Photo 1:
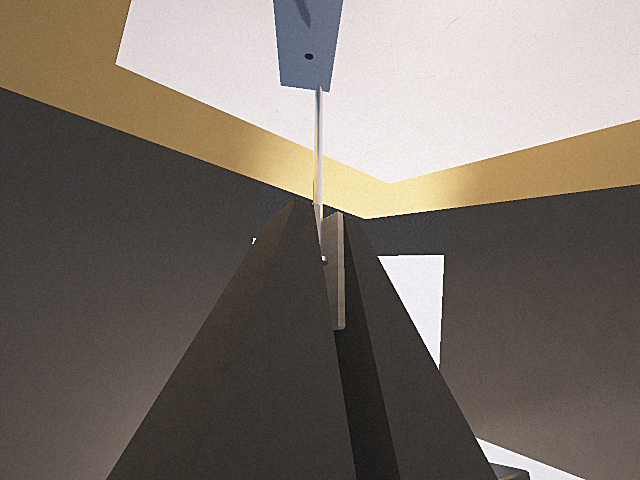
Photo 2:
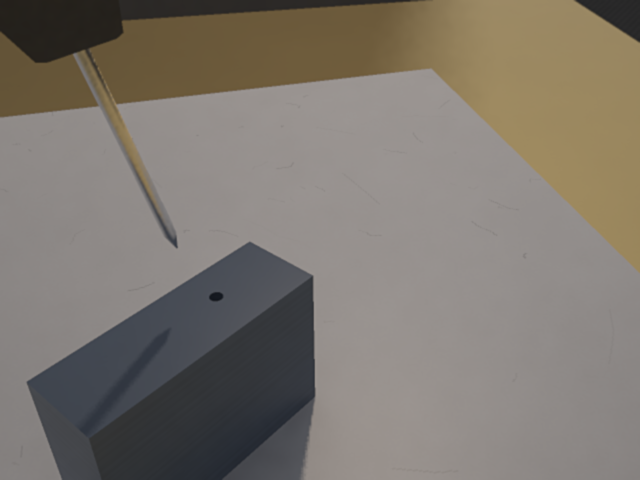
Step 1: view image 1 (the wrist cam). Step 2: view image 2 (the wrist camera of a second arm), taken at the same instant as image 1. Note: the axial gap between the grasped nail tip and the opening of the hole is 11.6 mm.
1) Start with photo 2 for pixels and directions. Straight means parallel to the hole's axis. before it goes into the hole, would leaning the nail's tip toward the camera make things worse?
no
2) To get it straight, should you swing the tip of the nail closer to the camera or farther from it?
closer
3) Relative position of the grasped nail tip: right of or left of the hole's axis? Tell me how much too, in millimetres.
5.7 mm left
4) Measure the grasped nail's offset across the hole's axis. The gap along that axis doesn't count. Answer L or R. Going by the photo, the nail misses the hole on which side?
L
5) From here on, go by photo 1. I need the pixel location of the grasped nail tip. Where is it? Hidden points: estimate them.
(319, 84)
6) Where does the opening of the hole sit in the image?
(309, 56)
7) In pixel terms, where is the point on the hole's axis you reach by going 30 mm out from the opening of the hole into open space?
(297, 148)
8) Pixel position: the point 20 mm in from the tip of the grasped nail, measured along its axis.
(318, 140)
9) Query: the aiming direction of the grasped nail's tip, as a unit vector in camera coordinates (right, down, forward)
[0.01, -0.93, 0.38]
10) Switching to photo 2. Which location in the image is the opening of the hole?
(216, 296)
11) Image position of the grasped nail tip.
(177, 247)
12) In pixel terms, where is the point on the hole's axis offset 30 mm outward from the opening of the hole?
(198, 154)
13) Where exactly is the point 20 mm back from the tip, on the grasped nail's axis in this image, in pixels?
(132, 157)
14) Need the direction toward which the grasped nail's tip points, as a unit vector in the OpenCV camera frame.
[0.21, 0.72, 0.66]
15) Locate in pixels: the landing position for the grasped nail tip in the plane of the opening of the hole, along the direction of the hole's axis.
(184, 298)
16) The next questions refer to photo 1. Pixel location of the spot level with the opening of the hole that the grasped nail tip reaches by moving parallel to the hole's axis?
(323, 48)
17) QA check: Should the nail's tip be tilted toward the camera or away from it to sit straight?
The tip should be tilted 13° toward the camera.
